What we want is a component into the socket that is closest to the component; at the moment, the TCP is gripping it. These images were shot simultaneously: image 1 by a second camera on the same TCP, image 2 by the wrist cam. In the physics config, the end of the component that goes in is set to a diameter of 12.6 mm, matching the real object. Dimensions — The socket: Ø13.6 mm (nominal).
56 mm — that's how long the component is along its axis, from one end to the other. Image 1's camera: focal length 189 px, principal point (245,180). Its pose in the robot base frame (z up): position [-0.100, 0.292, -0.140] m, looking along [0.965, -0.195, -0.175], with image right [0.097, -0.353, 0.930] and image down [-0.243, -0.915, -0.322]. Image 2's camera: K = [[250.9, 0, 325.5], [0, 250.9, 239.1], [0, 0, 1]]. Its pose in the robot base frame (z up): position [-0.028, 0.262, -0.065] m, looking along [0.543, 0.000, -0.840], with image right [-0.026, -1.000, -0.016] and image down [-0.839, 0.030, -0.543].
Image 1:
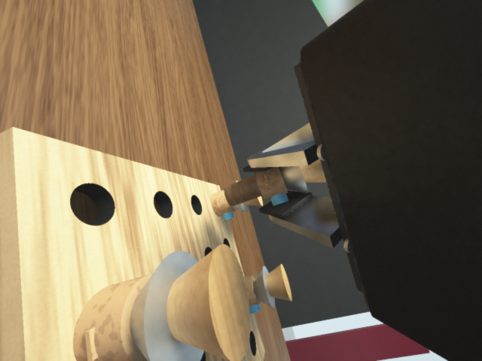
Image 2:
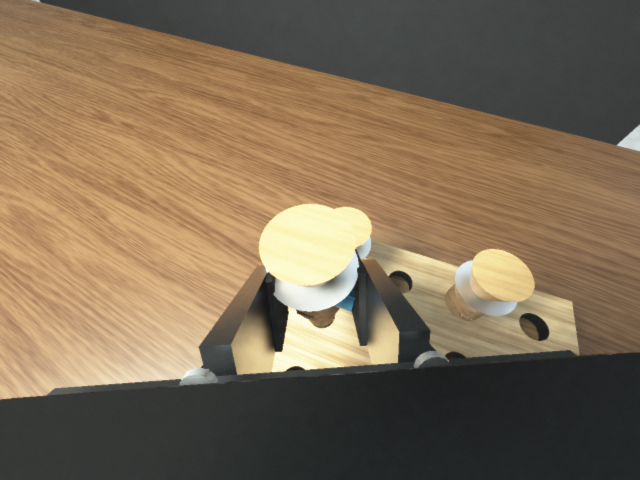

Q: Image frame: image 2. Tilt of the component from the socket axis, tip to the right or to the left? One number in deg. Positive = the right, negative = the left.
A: 2
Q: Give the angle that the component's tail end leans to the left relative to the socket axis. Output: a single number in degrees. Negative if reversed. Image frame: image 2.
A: 2
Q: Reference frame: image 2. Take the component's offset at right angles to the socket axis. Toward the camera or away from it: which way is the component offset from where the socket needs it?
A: Toward
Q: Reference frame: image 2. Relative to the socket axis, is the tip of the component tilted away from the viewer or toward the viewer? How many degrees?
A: 1° toward
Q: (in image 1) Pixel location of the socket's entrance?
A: (196,204)
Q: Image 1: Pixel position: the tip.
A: (228,196)
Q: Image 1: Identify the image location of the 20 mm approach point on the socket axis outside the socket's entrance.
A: (225,195)
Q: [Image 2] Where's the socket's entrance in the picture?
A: (322,315)
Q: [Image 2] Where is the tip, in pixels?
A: (321,312)
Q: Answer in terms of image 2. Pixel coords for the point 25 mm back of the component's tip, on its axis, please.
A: (316,289)
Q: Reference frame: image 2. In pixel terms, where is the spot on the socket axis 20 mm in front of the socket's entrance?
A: (320,302)
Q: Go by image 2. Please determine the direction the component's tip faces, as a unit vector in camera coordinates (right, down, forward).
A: [0.04, 0.55, 0.83]
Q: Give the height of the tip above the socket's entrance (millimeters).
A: 23.1
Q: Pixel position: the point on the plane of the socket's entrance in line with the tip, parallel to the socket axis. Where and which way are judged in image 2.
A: (322,325)
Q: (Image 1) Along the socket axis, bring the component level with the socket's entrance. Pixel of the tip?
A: (193,208)
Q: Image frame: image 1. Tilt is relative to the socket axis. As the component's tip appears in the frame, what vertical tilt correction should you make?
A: Tip tilted up
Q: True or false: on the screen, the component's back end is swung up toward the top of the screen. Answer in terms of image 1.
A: True
